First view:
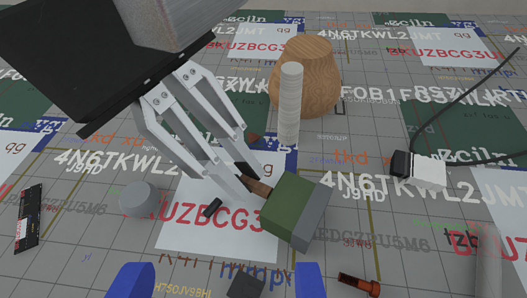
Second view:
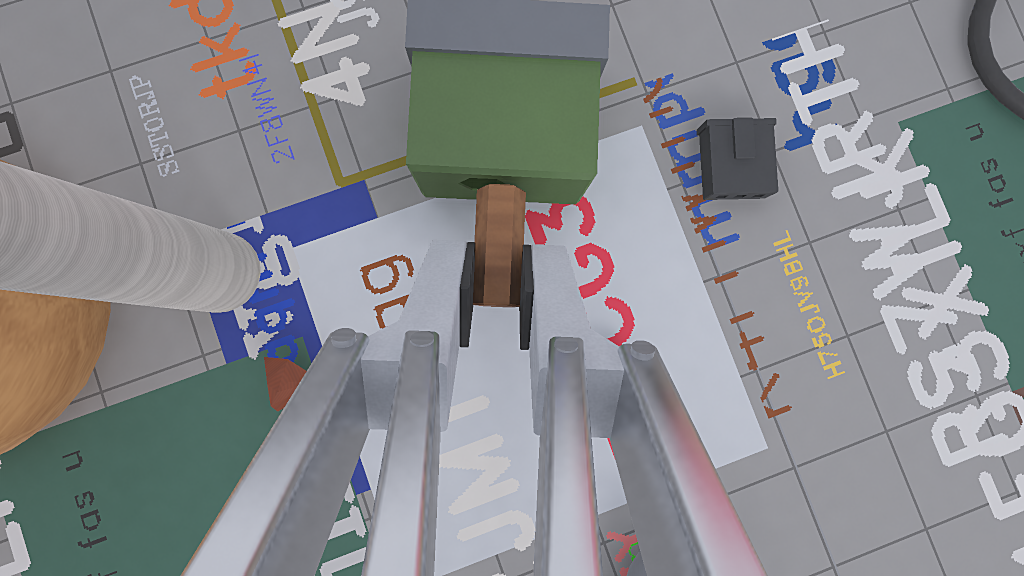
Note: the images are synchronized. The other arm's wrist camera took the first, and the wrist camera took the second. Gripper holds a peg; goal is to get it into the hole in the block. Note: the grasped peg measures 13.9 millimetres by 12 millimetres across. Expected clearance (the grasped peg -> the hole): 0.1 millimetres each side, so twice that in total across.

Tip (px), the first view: (270, 193)
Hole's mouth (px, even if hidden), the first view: (274, 192)
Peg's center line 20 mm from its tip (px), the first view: (252, 184)
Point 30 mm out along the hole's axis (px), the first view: (248, 179)
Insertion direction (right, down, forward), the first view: [0.87, 0.37, -0.33]
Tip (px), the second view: (501, 189)
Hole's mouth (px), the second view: (484, 184)
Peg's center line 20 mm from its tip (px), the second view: (498, 259)
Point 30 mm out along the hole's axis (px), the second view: (479, 288)
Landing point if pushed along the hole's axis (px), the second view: (501, 182)
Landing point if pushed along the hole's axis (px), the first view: (272, 194)
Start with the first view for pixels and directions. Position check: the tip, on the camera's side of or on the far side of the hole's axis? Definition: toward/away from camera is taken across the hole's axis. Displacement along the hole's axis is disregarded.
Camera's side
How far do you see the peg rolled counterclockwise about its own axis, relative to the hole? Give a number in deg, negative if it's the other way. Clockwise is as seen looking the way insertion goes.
0
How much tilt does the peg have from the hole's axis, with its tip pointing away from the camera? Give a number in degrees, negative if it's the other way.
0
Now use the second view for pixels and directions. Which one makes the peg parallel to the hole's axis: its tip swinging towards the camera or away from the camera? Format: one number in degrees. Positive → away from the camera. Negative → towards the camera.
0
